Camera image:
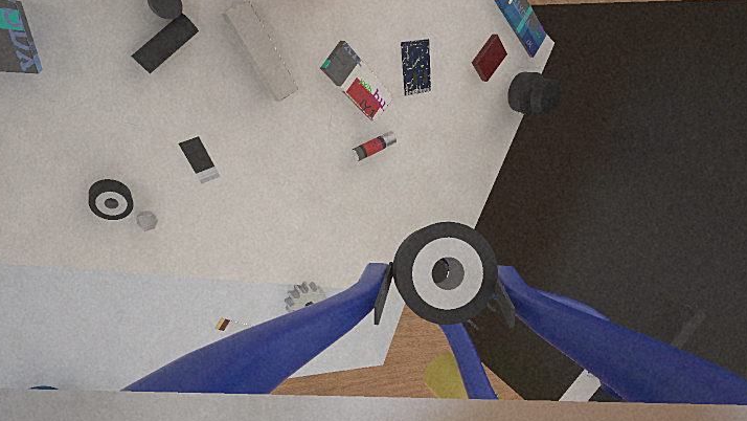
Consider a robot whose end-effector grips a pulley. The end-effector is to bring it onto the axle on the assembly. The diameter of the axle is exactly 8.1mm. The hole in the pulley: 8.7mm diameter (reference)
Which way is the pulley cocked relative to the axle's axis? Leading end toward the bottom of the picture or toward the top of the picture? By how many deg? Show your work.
Leading end at (435, 269)
20 mm back along its center line: (447, 273)
If it were straight, that would be at (437, 263)
The difference has a component of 9.6 px toward the bottom of the picture
At about 3.8 px/mm, that's 9.6 / 3.8 = 2.5 mm
Its back end leans asin(2.5 / 20) = 7° that way, so its leading end points toward the top of the picture
=> up, 7°
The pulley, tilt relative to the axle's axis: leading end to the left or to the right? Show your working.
Leading end at (435, 269)
20 mm back along its center line: (447, 273)
If it were straight, that would be at (437, 263)
The difference has a component of 10.5 px to the right
At about 3.81 px/mm, that's 10.5 / 3.81 = 2.8 mm
Its back end leans asin(2.8 / 20) = 8° that way, so its leading end points to the left
=> left
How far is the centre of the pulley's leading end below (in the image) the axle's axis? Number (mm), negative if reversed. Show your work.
Leading end at (435, 269), axle at (435, 270)
Gap along the axis ≈ 5.2 mm
Pushed straight on, it lands at (435, 270)
Its miss has a component of 0.3 px toward the top of the picture
Scale that way ≈ 3.06 px/mm
Offset = 0.3 / 3.06 = 0.1 mm
=> -0.1
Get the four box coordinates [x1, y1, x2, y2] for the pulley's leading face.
[392, 226, 477, 312]
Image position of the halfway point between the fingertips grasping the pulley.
(440, 269)
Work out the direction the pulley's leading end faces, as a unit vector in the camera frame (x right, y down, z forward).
[-0.14, -0.04, 0.99]
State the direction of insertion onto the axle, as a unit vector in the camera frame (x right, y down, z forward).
[0.00, 0.09, 1.00]
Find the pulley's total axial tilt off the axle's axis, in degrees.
11°
